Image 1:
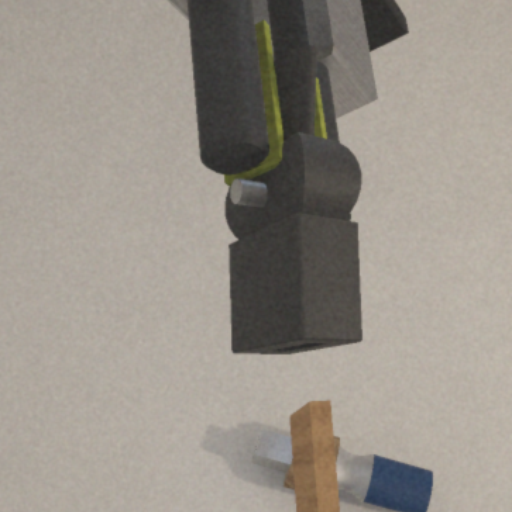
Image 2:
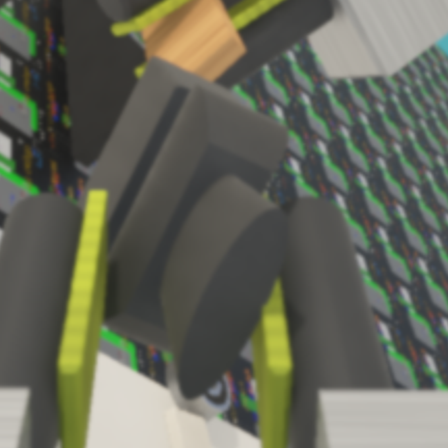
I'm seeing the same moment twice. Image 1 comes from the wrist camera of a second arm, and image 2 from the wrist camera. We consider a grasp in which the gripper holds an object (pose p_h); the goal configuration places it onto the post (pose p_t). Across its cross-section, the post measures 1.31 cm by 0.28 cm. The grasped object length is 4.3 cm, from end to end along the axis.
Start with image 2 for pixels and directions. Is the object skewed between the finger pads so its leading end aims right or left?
left
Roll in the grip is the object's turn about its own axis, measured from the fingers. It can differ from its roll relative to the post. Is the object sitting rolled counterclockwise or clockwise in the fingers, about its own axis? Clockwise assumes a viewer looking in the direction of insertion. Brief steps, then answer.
Across its leading end, its midline runs from (110, 233) to (191, 72)
Square in the fingers, that would run from (150, 240) to (153, 63)
So it's rolled about 26° clockwise
Answer: clockwise
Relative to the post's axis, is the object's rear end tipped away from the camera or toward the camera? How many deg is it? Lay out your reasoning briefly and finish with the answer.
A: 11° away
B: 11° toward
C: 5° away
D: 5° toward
Leading end at (151, 152)
30 mm back along its center line: (200, 242)
If it were straight, that would be at (170, 277)
The difference has a component of 24.4 px toward the camera
At about 10.38 px/mm, that's 24.4 / 10.38 = 2.4 mm
Its rear end leans asin(2.4 / 30) = 5° that way, so its leading end points away from the camera
Answer: D
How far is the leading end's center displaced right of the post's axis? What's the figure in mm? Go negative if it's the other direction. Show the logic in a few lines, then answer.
Leading end at (151, 152), post at (200, 78)
Gap along the axis ≈ 10.5 mm
Pushed straight on, it lands at (146, 121)
Its miss has a component of 62.4 px left
Scale that way ≈ 7.89 px/mm
Offset = 62.4 / 7.89 = 7.9 mm
Answer: -7.9
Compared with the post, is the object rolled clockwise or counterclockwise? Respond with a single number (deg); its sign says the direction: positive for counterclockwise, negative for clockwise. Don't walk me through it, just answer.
20
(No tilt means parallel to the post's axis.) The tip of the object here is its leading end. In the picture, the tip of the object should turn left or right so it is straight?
right
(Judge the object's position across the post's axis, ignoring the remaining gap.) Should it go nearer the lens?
Yes
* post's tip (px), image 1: (308, 408)
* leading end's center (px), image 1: (294, 348)
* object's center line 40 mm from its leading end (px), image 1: (285, 89)
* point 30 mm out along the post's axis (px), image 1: (292, 202)
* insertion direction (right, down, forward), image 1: [0.09, 0.98, -0.19]
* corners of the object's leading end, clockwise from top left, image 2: (151, 52), (231, 90), (151, 251), (69, 216)
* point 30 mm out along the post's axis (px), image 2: (231, 169)
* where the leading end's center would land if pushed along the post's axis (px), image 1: (299, 417)
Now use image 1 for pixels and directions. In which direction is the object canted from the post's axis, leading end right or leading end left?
left
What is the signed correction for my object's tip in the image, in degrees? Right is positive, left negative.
2°
